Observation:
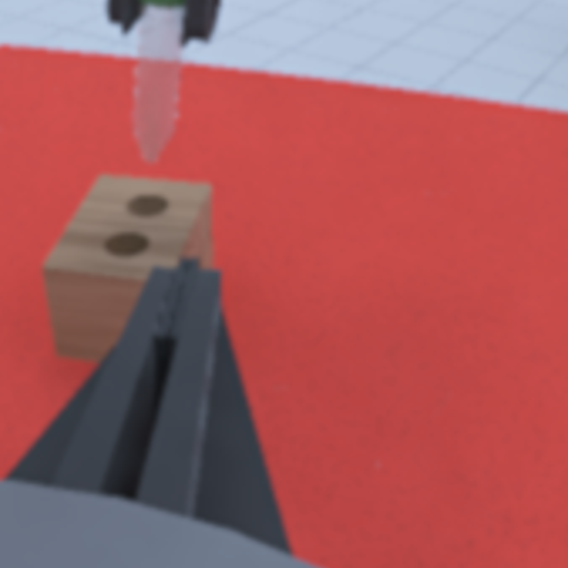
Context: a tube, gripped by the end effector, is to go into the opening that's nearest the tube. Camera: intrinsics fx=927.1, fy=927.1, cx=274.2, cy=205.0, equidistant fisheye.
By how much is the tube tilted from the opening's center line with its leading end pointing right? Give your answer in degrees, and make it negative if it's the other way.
-7
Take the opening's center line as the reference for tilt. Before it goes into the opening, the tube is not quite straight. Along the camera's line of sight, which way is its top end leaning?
Toward the camera
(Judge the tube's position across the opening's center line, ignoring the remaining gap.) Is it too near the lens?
No
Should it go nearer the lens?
Yes
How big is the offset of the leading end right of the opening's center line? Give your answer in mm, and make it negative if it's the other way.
2
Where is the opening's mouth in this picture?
(147, 205)
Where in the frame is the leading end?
(150, 160)
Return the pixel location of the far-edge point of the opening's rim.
(146, 194)
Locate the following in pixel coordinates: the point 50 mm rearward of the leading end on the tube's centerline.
(164, 10)
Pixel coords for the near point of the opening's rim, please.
(148, 216)
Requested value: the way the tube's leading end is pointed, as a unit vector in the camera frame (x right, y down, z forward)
[-0.14, 0.82, 0.56]
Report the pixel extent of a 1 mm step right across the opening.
3.2
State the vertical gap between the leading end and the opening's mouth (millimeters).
13 mm
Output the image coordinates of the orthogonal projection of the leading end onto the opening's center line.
(144, 169)
